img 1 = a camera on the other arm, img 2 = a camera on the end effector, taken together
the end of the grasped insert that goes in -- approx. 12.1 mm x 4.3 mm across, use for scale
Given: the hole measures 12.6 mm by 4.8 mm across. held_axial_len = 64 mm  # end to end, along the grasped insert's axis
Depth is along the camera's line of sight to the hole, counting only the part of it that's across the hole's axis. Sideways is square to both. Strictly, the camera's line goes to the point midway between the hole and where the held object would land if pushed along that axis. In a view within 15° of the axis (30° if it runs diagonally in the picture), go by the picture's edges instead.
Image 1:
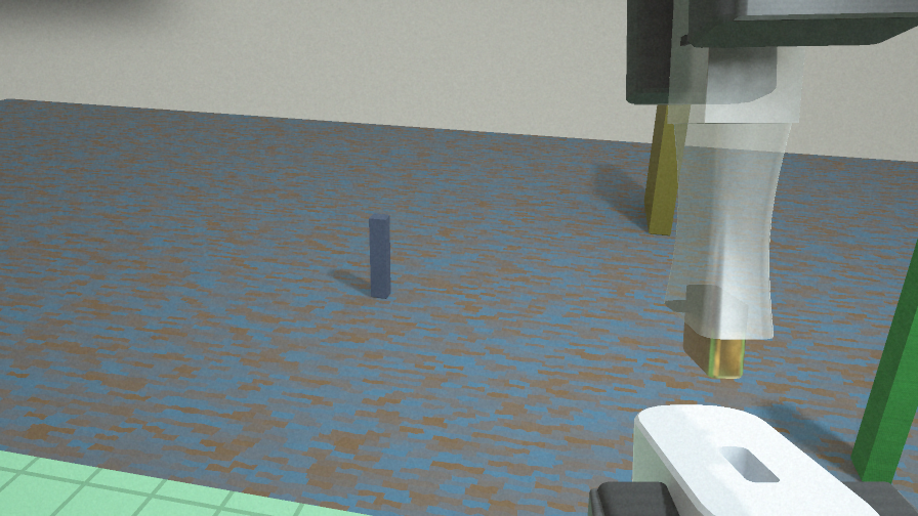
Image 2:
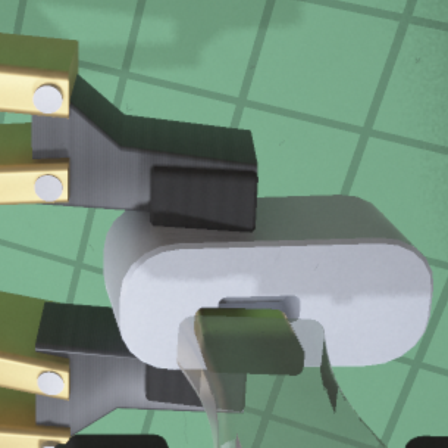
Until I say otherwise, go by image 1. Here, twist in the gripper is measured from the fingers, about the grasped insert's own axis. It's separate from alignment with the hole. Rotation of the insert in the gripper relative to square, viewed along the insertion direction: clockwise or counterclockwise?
Counterclockwise

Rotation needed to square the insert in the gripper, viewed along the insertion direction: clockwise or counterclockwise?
Clockwise

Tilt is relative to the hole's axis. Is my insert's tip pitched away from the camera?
Yes.

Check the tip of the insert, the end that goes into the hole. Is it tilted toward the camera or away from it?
Away from it

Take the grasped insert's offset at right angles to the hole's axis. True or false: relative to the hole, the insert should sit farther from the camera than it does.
True

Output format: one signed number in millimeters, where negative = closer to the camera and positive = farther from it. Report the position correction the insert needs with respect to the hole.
11.3

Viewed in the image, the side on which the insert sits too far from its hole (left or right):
Left
